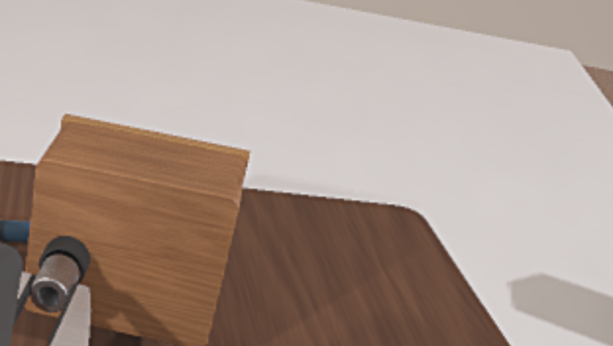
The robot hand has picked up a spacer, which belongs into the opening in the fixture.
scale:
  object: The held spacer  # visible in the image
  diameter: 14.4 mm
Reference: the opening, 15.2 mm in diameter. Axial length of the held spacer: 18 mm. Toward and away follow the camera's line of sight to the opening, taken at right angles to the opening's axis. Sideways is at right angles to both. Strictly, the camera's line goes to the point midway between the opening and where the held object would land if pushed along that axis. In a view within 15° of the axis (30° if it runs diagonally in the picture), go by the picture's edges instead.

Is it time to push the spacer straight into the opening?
Yes. It's lined up and straight, so guide it straight in.
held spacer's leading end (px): [60, 271]
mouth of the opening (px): [61, 267]
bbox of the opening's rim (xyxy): [42, 250, 81, 284]
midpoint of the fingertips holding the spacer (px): [54, 283]
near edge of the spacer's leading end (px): [67, 256]
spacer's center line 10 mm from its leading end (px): [54, 284]
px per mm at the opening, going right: 2.6
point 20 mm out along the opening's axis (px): [48, 294]
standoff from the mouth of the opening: 2.7 mm
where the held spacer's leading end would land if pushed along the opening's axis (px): [62, 267]
